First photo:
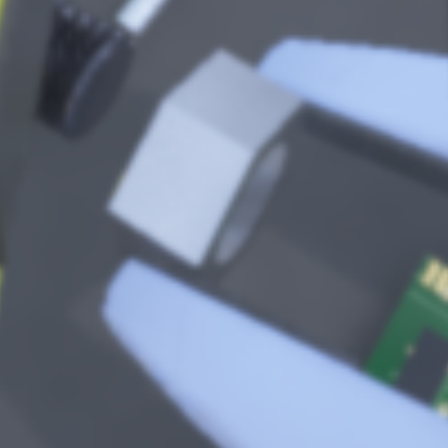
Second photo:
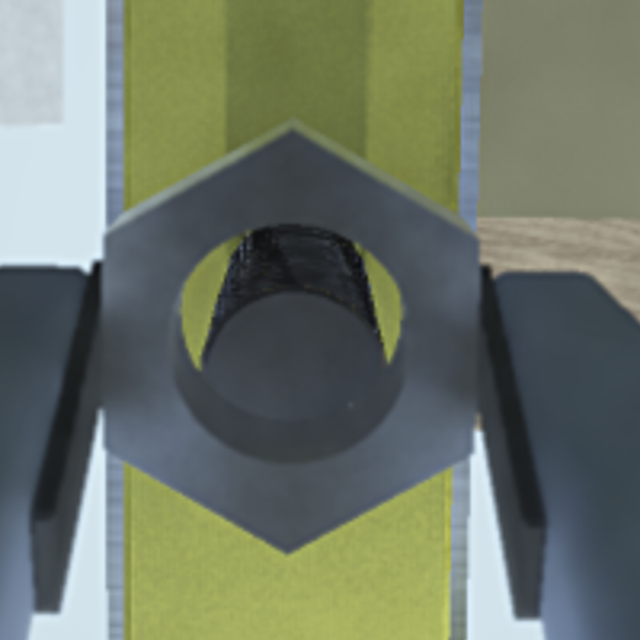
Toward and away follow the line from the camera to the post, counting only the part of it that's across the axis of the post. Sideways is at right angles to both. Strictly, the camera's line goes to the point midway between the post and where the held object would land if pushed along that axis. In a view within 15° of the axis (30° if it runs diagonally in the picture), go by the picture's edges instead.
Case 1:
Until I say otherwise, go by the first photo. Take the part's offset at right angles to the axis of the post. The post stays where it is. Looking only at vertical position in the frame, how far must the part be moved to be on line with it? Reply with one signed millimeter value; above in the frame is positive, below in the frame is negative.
+2.2 mm

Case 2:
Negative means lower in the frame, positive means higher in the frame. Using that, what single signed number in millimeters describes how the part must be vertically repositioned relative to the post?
+2.2 mm

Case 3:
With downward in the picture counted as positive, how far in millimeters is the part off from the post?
+2.2 mm

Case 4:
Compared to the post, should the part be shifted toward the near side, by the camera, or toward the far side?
Toward the near side, 6.8 mm.

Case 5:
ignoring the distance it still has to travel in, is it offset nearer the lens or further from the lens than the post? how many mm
further from the lens, 6.8 mm

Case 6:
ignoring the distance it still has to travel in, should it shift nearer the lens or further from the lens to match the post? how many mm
nearer the lens, 6.8 mm
